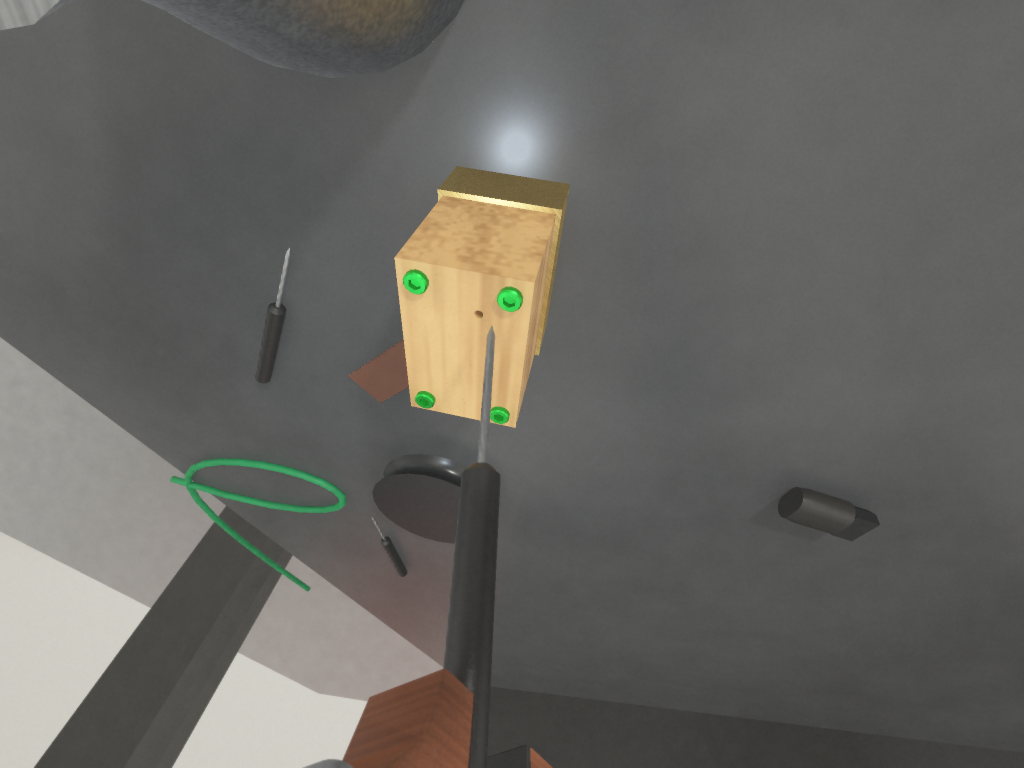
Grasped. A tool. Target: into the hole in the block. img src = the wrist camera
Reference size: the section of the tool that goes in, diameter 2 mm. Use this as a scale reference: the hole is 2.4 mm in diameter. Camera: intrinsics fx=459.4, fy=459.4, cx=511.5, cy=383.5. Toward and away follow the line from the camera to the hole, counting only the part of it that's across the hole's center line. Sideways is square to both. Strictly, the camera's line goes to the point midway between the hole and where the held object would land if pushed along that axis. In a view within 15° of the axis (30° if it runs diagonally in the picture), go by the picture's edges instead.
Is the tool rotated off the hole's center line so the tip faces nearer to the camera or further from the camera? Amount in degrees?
nearer, 10°
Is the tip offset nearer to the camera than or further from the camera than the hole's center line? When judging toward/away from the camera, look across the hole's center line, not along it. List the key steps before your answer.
Tip at (491, 326), hole at (478, 314)
Gap along the axis ≈ 10.2 mm
Pushed straight in, it lands at (501, 302)
Its miss has a component of 20.1 px nearer to the camera
Scale that way ≈ 3.07 px/mm
Offset = 20.1 / 3.07 = 6.5 mm
Answer: nearer
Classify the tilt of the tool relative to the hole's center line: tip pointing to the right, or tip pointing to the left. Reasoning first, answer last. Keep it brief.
Tip at (491, 326)
50 mm back along its center line: (476, 539)
If it were straight, that would be at (421, 506)
The difference has a component of 67.6 px to the right
At about 5.72 px/mm, that's 67.6 / 5.72 = 11.8 mm
Its tail end leans asin(11.8 / 50) = 14° that way, so its tip points to the left
Answer: left
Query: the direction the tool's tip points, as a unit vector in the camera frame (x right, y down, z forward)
[0.03, -0.85, 0.53]
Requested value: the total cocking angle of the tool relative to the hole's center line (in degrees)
17°
